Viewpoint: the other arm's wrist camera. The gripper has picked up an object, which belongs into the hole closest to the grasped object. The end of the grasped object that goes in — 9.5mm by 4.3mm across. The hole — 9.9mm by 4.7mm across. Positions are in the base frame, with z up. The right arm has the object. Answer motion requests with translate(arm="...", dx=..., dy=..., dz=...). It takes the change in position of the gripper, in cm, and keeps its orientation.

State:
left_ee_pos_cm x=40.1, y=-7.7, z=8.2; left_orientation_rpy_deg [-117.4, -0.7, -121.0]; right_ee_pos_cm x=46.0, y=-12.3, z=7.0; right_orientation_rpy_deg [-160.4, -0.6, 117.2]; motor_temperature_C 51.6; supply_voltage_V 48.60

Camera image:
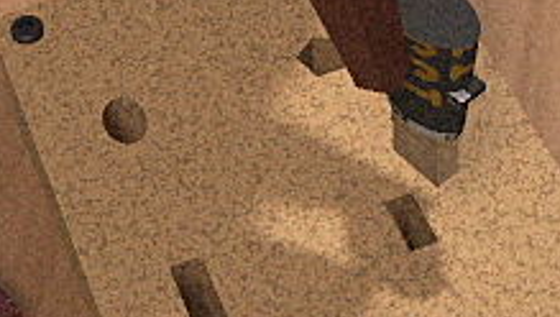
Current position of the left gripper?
x=40.1, y=-7.7, z=8.2
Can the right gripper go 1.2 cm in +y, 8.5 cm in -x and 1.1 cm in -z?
translate(arm="right", dx=-8.5, dy=1.2, dz=-1.1)
